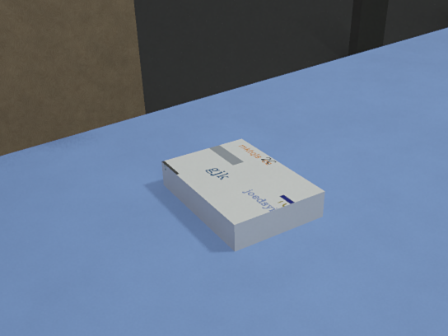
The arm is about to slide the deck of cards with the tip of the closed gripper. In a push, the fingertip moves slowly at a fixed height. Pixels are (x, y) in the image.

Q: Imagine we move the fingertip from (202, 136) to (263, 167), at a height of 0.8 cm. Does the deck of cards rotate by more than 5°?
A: Yes
